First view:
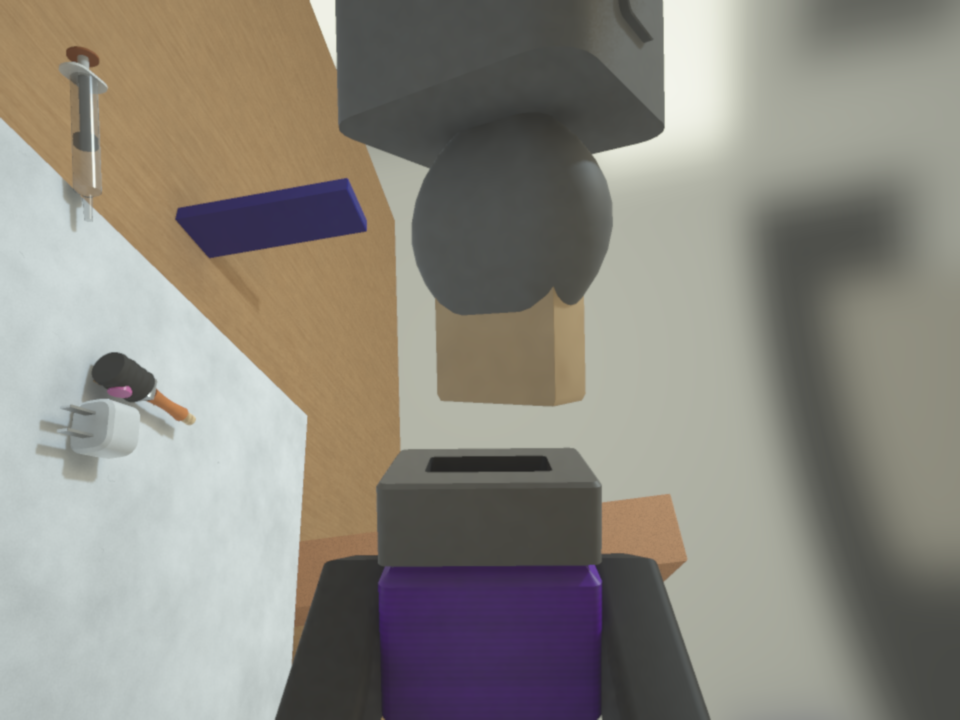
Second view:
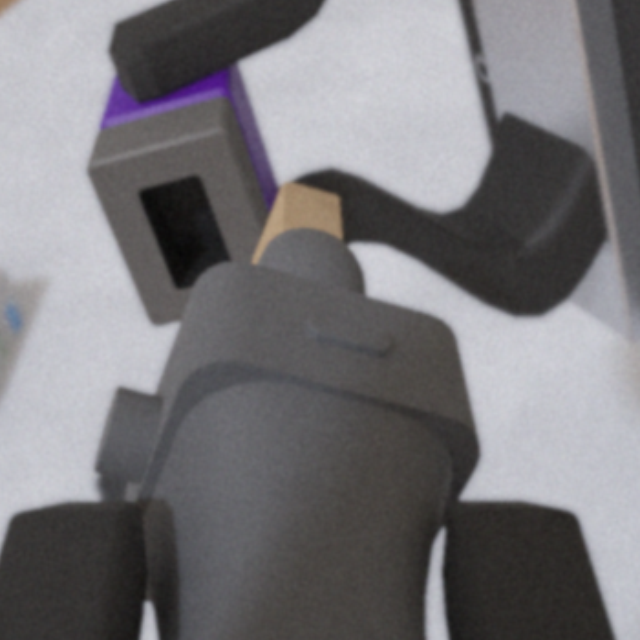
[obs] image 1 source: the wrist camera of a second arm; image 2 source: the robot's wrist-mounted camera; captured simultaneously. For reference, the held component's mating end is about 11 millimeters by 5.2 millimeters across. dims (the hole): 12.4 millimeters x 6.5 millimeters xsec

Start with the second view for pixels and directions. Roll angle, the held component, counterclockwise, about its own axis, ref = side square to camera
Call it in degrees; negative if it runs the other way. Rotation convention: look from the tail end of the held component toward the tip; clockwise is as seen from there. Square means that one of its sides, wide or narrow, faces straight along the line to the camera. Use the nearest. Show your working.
Across its tip, its midline runs from (265, 227) to (316, 242)
Square to the camera, that would run from (264, 234) to (318, 235)
So it's rolled about 19° clockwise
Final answer: -19

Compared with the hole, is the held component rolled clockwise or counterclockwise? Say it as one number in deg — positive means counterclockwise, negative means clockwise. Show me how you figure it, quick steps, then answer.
Across its tip, its midline runs from (265, 227) to (316, 242)
Matched to the hole, that would run from (265, 241) to (317, 228)
So it's rolled about 35° clockwise
Final answer: -35

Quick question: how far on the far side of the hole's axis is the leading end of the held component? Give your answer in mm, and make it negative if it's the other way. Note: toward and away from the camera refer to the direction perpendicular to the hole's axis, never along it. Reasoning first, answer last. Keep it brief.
The second view: tip at (291, 235), hole at (187, 234)
The first view: tip at (509, 400), hole at (488, 463)
Let g be the gap along the axis, d the offset away from the second view's camera, and s the offset to the right in the second view
s ≈ 9.9 mm
In the second view it looks -0.8 mm out along the axis: 0.54 g + 0.84 d - 0.07 s = -0.8
In the first view it looks 5.0 mm out along the axis: 0.97 g + 0.08 d - 0.23 s = 5.0
Solving: g = 7.9 mm, d = -5.2 mm
Final answer: -5.2

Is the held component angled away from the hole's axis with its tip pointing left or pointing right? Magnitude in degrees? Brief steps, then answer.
Tip at (291, 235)
30 mm back along its center line: (290, 494)
If it were straight, that would be at (308, 487)
The difference has a component of 16.8 px left
At about 15.43 px/mm, that's 16.8 / 15.43 = 1.1 mm
Its tail end leans asin(1.1 / 30) = 2° that way, so its tip points right
Final answer: right, 2 degrees

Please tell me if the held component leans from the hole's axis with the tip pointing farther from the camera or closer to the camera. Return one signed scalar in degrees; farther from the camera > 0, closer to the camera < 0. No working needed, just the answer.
-1

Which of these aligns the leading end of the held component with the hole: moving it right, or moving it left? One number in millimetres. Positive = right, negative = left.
-9.9
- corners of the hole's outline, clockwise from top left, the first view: (430, 456), (546, 455), (553, 471), (423, 472)
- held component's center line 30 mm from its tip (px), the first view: (502, 26)
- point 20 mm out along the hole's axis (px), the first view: (486, 265)
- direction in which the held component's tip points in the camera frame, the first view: [0.02, 1.00, 0.02]
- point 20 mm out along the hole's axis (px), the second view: (173, 366)
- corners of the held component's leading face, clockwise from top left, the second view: (284, 180), (336, 195), (298, 286), (248, 272)
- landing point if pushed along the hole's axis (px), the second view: (288, 190)
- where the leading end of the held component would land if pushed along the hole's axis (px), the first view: (510, 496)

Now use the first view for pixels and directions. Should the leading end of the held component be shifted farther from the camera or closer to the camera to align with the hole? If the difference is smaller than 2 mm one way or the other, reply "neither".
farther

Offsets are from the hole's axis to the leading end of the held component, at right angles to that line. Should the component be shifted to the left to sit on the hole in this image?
Yes
